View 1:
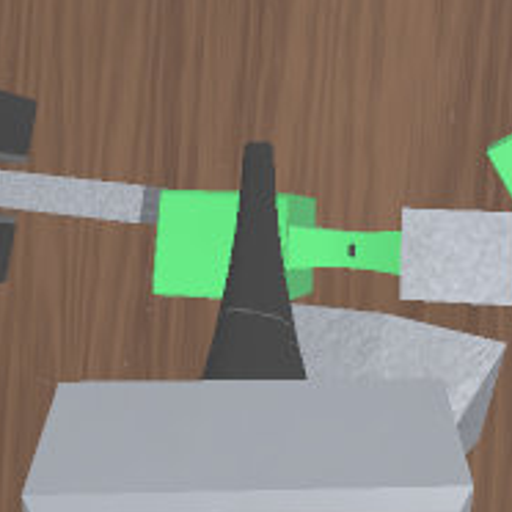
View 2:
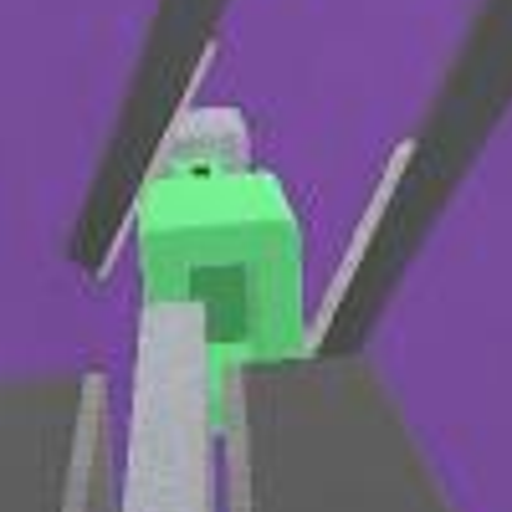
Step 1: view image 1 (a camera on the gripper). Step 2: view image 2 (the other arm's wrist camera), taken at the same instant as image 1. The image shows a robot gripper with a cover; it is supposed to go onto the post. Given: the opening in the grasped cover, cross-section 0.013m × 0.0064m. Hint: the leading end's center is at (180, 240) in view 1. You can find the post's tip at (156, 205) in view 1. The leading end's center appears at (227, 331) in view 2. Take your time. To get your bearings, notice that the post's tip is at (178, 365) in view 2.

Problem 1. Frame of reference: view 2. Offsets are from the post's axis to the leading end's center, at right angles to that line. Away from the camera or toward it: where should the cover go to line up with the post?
Away from it

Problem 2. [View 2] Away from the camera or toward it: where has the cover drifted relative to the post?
Toward it

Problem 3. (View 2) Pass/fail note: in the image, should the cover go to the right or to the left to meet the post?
To the left

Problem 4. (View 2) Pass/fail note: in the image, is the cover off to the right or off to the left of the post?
Off to the right

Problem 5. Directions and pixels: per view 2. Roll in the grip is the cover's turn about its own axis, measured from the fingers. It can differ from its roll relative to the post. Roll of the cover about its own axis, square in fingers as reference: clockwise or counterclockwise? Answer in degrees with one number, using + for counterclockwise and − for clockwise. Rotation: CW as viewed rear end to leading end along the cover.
-30

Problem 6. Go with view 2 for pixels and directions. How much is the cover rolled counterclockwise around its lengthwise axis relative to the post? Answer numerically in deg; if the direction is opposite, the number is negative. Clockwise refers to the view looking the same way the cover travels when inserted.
0

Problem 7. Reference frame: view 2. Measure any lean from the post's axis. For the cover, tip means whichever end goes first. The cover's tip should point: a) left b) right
a

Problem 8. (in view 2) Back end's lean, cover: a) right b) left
b
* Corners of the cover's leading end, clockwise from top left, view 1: (159, 188), (205, 194), (199, 285), (150, 295)
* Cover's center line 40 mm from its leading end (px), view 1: (450, 253)
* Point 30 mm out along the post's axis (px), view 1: (348, 227)
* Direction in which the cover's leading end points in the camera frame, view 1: [-0.98, 0.00, 0.18]
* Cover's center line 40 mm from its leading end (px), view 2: (198, 221)
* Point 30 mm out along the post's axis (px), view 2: (180, 270)
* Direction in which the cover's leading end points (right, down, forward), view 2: [0.09, 0.32, -0.94]
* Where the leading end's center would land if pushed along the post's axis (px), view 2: (228, 349)
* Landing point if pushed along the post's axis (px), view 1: (149, 236)
